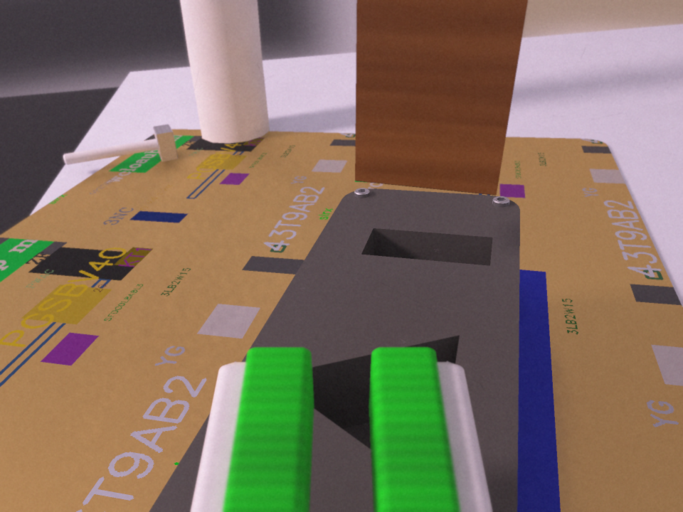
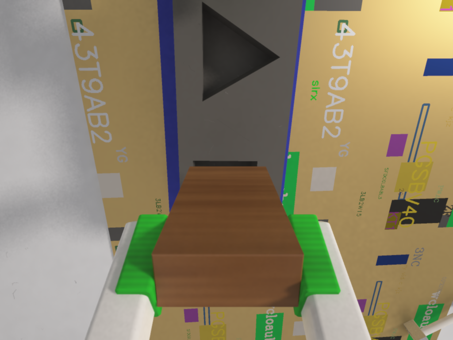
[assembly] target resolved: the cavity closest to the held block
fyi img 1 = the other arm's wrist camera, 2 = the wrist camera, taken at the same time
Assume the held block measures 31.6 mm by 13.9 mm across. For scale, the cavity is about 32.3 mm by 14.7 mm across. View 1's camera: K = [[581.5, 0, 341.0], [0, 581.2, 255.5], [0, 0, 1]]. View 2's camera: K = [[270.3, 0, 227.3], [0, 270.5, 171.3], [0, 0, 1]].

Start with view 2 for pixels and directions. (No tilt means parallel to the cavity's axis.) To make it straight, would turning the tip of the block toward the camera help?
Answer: Yes
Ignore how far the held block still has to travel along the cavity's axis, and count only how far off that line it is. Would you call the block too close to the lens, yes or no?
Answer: Yes
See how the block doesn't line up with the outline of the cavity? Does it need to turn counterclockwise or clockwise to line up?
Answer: clockwise
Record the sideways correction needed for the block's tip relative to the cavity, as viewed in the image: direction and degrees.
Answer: Left, 3°
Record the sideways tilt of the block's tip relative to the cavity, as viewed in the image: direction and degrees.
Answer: Right, 3°
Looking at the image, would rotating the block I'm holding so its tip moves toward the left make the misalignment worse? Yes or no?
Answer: No
